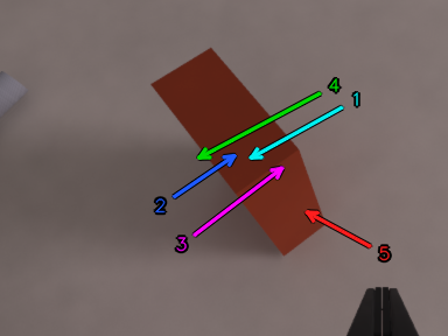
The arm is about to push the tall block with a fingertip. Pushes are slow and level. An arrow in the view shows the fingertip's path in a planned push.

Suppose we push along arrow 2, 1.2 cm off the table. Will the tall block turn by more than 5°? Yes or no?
Yes

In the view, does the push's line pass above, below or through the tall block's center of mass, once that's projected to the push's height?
Above it

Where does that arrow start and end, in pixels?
From [174, 196] to [234, 155]
